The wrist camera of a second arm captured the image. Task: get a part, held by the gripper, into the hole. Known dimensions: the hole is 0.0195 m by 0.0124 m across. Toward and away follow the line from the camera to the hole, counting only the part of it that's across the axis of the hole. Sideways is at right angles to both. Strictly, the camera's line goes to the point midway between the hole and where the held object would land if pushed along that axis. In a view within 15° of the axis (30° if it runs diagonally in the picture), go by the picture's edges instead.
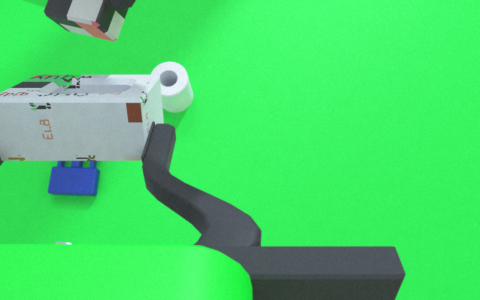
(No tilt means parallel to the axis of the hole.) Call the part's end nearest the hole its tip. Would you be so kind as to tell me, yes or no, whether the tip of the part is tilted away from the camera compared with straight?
No
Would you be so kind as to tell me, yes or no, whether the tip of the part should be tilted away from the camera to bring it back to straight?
Yes
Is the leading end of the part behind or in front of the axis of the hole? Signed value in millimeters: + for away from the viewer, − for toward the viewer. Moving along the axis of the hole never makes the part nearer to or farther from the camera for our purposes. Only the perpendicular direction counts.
+9.7
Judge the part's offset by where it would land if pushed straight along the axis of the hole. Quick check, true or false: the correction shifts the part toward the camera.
True
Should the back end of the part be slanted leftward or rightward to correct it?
It should be slanted leftward.
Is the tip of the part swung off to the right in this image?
No.
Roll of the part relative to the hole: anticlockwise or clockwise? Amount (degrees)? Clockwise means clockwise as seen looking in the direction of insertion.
clockwise, 20°
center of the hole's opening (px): [89, 85]
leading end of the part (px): [80, 28]
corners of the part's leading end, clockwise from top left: [44, 14], [94, 25], [114, 41], [67, 31]
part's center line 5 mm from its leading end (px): [86, 11]
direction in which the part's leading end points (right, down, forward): [-0.30, 0.95, -0.10]
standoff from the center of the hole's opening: 13.1 mm
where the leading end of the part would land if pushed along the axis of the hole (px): [87, 76]
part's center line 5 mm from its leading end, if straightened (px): [76, 8]
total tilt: 35°
